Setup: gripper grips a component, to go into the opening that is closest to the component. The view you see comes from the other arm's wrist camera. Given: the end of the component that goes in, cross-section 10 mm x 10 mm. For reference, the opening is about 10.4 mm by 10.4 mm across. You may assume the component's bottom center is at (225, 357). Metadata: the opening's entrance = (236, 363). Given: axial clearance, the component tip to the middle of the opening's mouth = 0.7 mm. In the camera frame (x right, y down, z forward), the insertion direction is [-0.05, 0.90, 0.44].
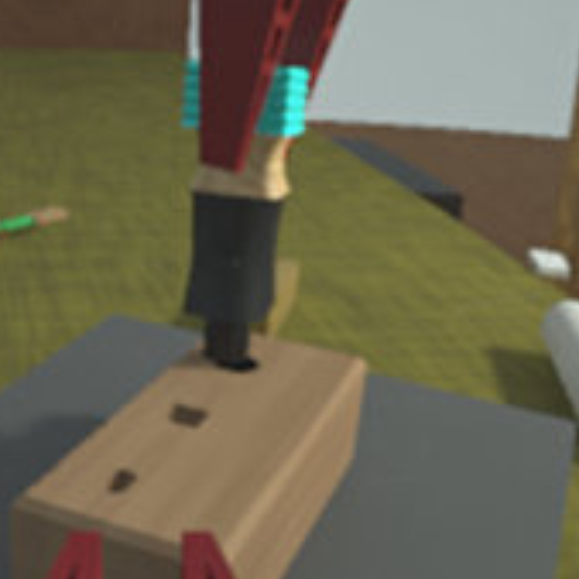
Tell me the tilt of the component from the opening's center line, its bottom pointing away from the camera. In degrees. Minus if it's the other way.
-7

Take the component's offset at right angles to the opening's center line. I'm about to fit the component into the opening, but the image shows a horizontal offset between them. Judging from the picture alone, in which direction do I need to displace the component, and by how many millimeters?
Right, 2.7 mm.
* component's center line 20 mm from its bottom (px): (233, 272)
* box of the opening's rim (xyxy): [213, 353, 259, 373]
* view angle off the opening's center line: 66 deg
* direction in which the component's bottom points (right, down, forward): [-0.07, 0.94, 0.32]
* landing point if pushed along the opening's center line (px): (225, 360)
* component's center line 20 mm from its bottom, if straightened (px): (232, 275)
